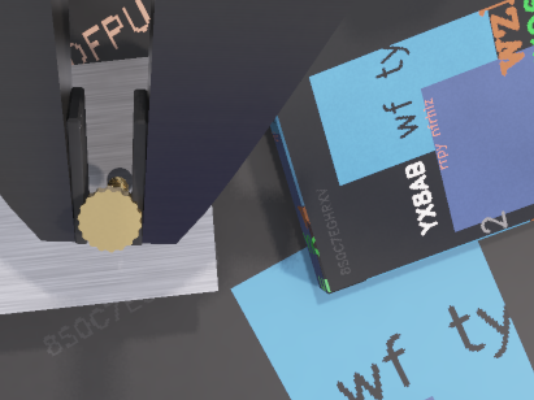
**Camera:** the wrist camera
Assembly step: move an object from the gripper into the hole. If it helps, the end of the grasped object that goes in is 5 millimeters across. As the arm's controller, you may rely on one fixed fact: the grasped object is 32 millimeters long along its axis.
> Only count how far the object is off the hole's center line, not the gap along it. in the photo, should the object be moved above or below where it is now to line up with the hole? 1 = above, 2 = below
1

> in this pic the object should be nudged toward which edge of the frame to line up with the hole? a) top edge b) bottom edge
a

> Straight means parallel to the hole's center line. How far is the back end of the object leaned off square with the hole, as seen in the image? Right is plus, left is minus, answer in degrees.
-2°

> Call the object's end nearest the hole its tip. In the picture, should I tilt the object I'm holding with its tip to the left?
Yes

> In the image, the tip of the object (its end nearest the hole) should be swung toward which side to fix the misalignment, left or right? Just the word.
left

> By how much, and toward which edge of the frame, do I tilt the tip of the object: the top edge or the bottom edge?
8° toward the bottom edge
